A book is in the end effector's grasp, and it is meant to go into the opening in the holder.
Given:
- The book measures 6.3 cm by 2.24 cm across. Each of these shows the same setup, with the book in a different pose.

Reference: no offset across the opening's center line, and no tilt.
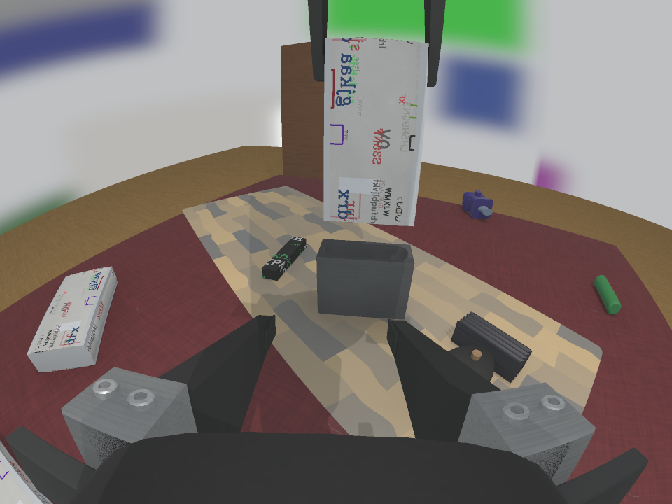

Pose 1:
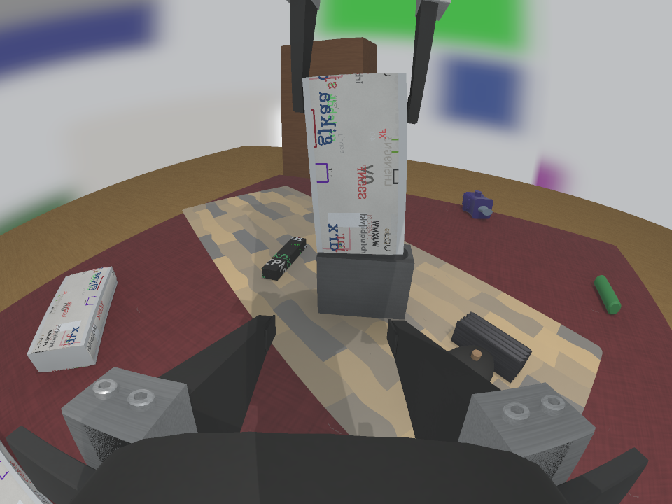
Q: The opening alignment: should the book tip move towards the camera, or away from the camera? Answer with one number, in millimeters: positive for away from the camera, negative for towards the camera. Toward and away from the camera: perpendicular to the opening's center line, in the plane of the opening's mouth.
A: +1

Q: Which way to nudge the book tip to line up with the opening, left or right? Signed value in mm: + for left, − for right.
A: -5

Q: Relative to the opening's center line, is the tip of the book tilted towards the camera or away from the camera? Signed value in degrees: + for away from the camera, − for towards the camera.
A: +1

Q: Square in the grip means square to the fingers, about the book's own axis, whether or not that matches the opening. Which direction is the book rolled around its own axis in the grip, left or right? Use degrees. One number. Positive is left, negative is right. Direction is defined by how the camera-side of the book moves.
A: 0

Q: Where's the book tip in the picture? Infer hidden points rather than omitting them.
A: (360, 246)

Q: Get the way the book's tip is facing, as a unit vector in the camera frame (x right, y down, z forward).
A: [0.06, 0.87, 0.48]

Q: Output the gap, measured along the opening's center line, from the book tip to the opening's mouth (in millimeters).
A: 3

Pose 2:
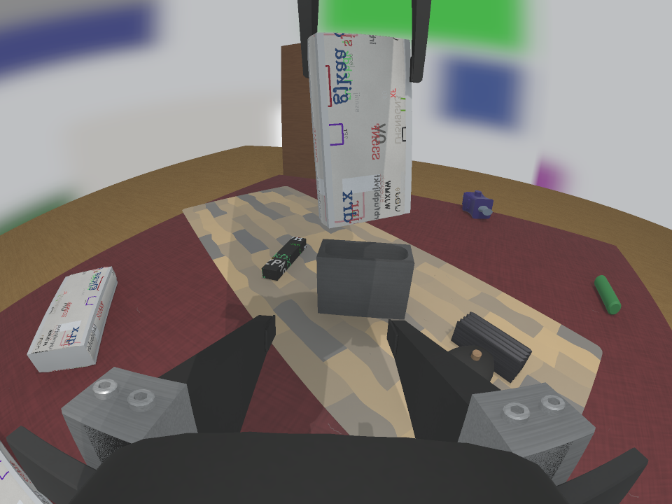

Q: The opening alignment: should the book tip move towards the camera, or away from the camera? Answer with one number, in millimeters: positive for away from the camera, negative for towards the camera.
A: +2

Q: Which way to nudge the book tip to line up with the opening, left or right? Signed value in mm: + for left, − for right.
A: -3

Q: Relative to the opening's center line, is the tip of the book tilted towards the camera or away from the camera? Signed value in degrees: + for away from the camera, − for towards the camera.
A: 0

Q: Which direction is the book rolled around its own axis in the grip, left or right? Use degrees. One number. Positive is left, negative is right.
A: -28

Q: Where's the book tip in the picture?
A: (364, 215)

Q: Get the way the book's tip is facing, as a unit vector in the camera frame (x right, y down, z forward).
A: [0.05, 0.88, 0.47]

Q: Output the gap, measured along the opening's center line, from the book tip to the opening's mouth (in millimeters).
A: 29

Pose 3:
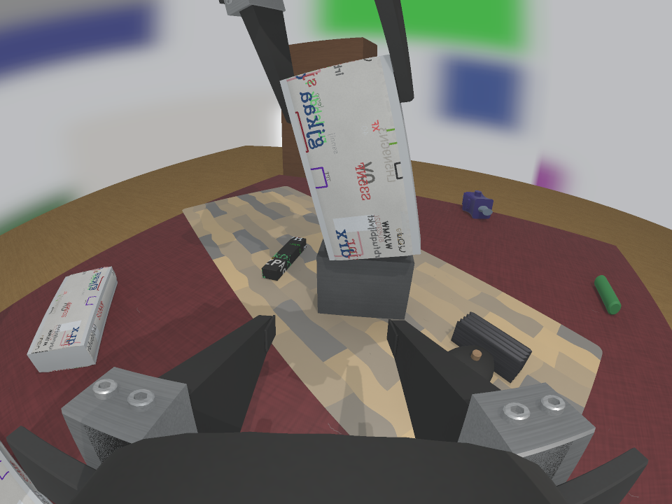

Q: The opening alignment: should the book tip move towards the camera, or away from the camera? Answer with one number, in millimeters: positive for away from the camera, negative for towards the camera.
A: +16

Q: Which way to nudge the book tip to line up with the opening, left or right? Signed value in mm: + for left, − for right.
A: +6

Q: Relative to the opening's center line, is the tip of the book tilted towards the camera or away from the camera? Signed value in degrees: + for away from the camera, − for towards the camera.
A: +4

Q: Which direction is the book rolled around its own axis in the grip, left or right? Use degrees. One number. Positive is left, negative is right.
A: -9

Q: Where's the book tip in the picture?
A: (375, 249)

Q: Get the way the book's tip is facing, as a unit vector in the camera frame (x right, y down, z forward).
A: [0.23, 0.84, 0.49]

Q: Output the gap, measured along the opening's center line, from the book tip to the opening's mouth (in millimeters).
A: 10

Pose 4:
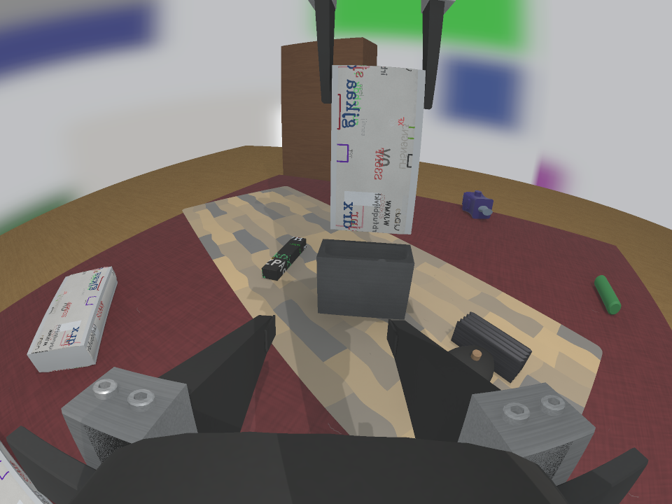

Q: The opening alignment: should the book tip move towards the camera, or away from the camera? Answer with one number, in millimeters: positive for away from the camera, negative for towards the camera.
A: -20

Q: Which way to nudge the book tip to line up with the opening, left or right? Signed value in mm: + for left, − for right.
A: +2

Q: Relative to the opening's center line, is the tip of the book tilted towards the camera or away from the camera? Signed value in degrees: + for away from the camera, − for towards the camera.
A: 0

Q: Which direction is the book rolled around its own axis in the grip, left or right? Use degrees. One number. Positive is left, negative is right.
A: 0

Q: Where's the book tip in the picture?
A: (370, 226)

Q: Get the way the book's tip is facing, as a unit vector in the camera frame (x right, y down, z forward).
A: [-0.02, 0.88, 0.48]

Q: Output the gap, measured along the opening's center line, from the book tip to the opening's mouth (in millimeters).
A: 11

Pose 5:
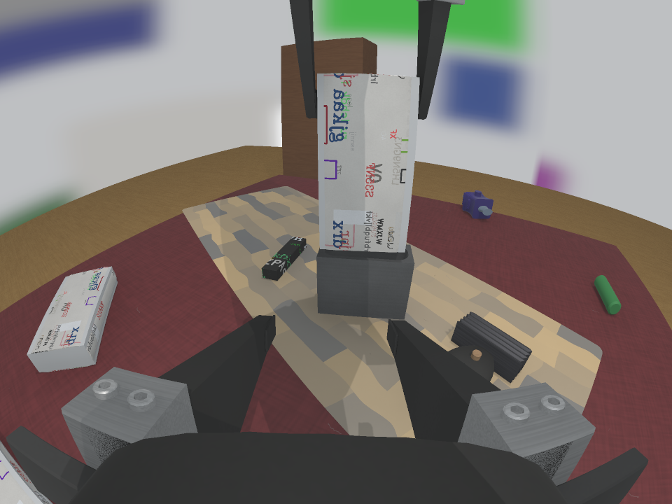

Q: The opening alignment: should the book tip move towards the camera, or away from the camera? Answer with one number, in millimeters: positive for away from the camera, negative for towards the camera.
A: -2

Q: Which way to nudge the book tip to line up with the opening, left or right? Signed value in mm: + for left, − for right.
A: -4

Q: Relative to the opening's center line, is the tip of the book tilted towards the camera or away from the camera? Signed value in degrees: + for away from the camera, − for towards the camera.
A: +1

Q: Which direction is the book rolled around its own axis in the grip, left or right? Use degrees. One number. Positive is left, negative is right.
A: +4

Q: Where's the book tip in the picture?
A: (361, 244)

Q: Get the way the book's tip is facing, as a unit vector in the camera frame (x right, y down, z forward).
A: [0.00, 0.87, 0.49]

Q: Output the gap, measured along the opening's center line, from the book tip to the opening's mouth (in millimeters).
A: 4

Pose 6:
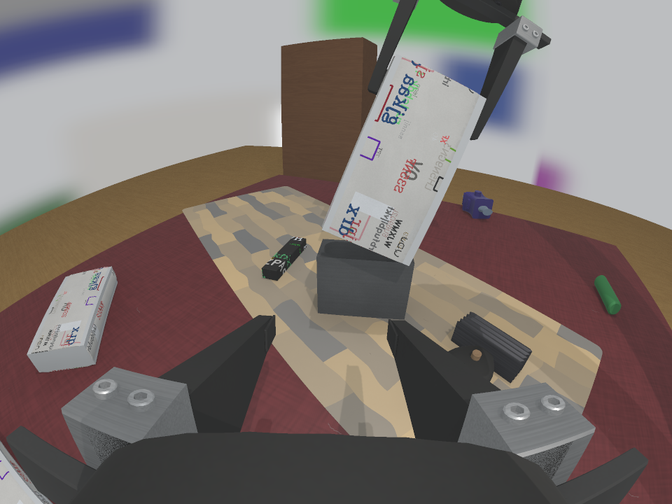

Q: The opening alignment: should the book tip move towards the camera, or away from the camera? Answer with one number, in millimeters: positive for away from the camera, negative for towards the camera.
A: +17

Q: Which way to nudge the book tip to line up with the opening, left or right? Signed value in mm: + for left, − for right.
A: -1

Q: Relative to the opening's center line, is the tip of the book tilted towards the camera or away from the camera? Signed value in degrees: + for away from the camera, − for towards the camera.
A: -9

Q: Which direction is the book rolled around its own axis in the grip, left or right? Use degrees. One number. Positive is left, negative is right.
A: 0

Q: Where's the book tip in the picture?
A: (365, 243)

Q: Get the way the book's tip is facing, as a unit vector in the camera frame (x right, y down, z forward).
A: [-0.37, 0.86, 0.34]

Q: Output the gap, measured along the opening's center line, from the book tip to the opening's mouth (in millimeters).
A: 15

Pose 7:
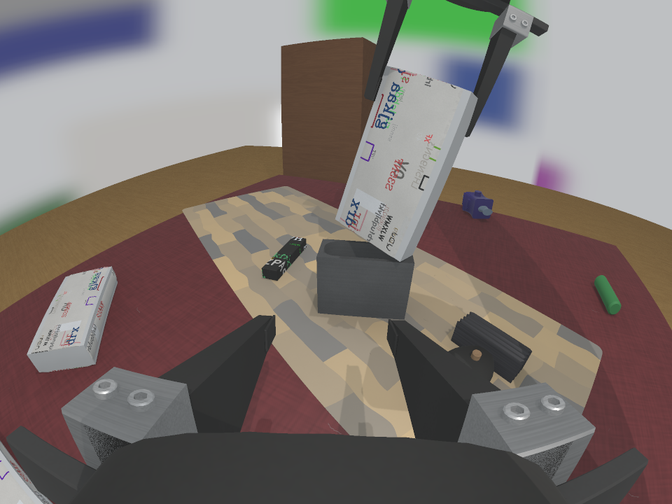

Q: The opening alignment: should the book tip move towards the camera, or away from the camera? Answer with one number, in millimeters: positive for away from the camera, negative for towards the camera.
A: -7

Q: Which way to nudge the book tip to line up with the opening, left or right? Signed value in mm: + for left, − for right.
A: +4

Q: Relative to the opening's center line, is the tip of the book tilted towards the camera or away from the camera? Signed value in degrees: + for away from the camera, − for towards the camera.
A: 0

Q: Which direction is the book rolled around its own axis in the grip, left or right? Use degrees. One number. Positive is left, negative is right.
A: +26

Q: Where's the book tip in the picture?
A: (372, 236)

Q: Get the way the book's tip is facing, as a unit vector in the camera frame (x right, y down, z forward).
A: [-0.28, 0.83, 0.49]

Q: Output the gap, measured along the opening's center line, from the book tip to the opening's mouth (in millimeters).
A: 9
